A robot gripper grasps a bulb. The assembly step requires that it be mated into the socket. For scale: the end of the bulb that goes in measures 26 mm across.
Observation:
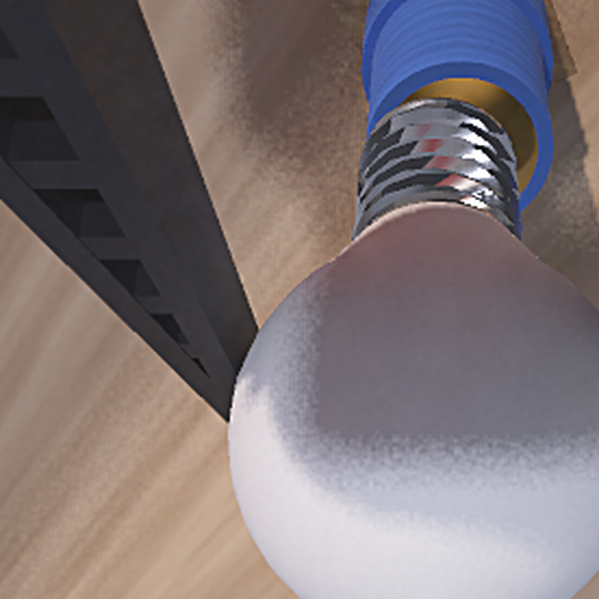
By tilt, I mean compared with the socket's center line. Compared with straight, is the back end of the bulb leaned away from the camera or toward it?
Away from the camera
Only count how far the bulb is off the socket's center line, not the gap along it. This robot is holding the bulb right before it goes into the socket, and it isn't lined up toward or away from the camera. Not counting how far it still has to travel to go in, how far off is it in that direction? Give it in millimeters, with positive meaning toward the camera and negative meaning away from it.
+5.4 mm
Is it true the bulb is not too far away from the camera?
Yes
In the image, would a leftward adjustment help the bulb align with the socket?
No
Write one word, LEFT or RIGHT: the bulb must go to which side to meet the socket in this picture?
RIGHT
